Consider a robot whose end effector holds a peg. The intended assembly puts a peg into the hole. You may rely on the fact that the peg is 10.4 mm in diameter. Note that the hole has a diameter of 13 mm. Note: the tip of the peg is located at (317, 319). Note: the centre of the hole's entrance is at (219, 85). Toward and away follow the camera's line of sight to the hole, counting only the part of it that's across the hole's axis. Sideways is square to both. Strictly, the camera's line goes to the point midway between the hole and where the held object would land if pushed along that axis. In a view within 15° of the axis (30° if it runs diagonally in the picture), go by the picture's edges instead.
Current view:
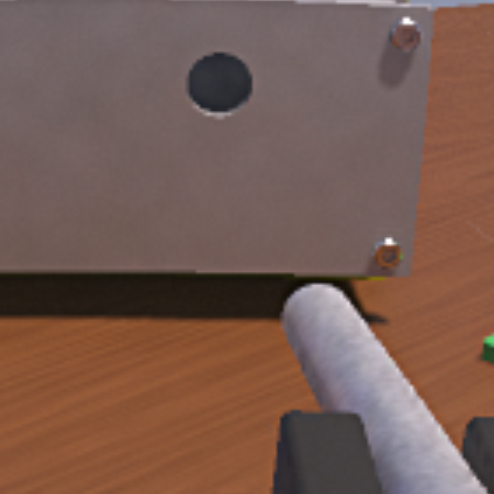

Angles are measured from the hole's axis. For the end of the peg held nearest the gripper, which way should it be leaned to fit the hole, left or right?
left
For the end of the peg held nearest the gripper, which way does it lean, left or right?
right
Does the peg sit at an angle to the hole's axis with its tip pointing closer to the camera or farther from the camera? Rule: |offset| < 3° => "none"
farther
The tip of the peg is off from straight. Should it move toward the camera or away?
toward
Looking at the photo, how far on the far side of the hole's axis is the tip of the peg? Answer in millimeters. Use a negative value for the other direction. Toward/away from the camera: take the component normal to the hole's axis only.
19.1
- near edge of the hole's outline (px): (208, 54)
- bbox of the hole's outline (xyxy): [186, 53, 252, 116]
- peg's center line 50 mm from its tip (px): (387, 437)
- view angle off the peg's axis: 17°
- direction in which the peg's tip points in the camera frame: [0.03, -0.36, 0.93]
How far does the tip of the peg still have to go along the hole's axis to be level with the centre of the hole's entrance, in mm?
Can't tell exactly when looking along the axis: roughly 57 to 83 mm. A look from the side would settle it.
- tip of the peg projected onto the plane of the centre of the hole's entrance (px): (262, 168)
